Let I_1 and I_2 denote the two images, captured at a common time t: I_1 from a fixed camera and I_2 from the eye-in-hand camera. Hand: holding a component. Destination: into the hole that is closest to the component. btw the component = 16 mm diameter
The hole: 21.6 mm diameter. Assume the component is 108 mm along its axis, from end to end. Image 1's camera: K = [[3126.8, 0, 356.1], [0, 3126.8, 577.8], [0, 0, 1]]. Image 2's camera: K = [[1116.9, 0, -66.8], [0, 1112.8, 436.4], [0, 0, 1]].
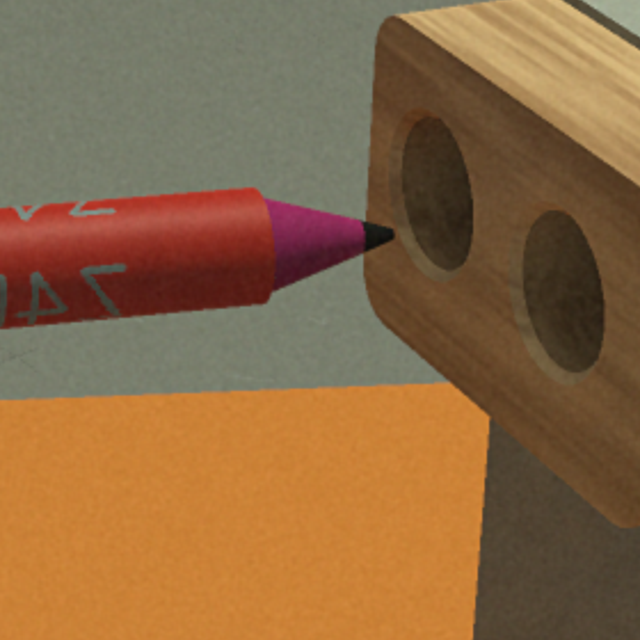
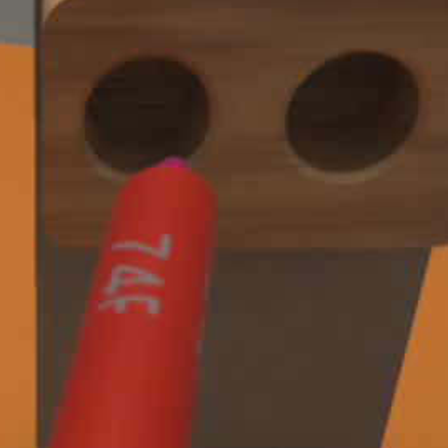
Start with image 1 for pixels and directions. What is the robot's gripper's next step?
Swing the component's rear end 5° toward the bottom of the picture and 8° to the near side, pivoting on its leading end. Move the component 4.4 mm toward the top of the picture and 2.7 mm to the far side. Then guide it straight in.
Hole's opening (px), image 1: (429, 195)
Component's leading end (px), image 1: (392, 234)
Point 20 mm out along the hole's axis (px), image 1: (302, 217)
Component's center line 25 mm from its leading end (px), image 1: (219, 249)
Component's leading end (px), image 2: (175, 157)
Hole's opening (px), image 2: (147, 122)
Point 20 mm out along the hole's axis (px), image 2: (153, 176)
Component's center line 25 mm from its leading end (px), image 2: (161, 230)
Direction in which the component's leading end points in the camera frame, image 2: [0.25, -0.63, 0.74]
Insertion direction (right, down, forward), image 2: [0.09, -0.64, 0.76]
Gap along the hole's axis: 8.1 mm
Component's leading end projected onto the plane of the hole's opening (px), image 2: (172, 136)
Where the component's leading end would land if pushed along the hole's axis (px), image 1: (444, 225)

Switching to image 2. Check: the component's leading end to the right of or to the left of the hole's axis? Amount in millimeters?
3.8 mm right

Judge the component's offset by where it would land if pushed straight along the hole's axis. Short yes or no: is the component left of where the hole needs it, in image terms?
No
